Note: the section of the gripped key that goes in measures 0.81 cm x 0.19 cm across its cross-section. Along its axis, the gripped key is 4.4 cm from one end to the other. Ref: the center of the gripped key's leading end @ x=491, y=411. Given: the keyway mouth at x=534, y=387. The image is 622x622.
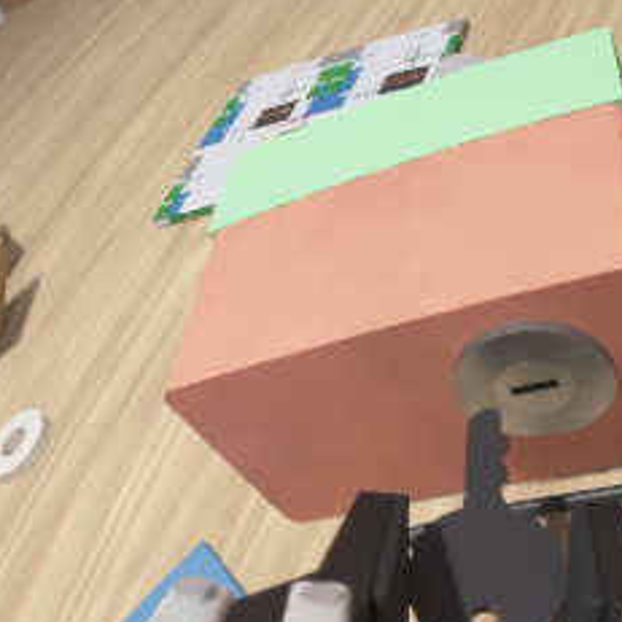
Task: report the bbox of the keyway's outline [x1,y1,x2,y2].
[509, 378, 560, 396]
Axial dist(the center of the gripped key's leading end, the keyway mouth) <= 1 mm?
No
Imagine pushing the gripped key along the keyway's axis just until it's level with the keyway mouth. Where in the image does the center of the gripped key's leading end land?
x=491, y=388
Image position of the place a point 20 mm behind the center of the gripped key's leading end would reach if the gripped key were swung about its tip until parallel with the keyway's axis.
x=487, y=511
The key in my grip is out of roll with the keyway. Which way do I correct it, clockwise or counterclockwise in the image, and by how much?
Counterclockwise, by 22°.
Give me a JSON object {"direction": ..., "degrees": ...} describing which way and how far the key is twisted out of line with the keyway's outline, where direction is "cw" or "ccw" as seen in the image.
{"direction": "cw", "degrees": 22}
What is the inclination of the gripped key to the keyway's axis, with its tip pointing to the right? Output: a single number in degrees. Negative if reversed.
0
